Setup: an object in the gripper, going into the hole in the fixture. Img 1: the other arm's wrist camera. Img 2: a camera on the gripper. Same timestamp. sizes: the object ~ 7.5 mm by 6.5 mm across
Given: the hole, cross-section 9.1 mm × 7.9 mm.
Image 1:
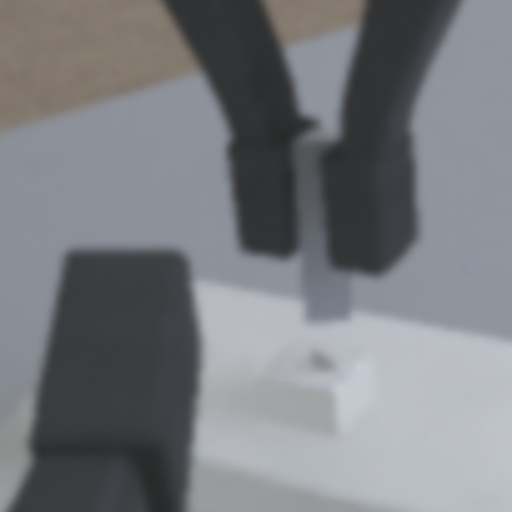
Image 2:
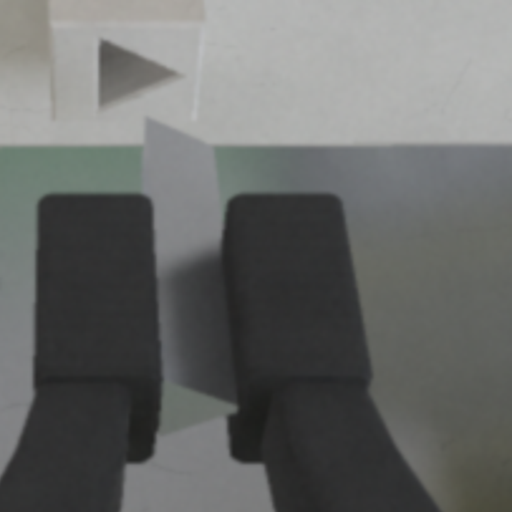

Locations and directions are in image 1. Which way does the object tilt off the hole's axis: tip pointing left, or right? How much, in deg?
2.1° left
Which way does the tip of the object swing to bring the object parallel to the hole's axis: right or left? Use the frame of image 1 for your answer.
right
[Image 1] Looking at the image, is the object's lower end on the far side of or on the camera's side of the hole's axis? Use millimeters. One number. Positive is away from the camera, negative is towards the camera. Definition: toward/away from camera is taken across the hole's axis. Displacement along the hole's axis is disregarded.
-2
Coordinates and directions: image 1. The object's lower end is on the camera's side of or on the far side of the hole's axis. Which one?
camera's side
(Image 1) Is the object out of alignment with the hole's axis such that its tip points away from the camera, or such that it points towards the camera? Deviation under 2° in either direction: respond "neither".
towards
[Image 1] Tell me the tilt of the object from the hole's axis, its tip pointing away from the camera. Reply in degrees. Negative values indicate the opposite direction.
-2.5
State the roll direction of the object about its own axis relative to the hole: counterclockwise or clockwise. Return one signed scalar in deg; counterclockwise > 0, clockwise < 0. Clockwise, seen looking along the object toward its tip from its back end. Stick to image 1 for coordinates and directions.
-0.3
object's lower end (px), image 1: (328, 316)
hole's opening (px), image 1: (313, 362)
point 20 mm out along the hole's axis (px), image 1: (302, 252)
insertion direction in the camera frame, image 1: [0.06, 0.86, 0.51]
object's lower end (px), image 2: (166, 146)
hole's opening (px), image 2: (125, 76)
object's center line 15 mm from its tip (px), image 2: (176, 266)
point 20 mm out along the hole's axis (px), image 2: (131, 232)
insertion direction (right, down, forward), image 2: [0.00, -0.78, 0.62]
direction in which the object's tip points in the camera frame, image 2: [-0.01, -0.75, 0.67]
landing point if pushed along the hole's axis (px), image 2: (162, 77)
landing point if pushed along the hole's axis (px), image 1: (332, 366)
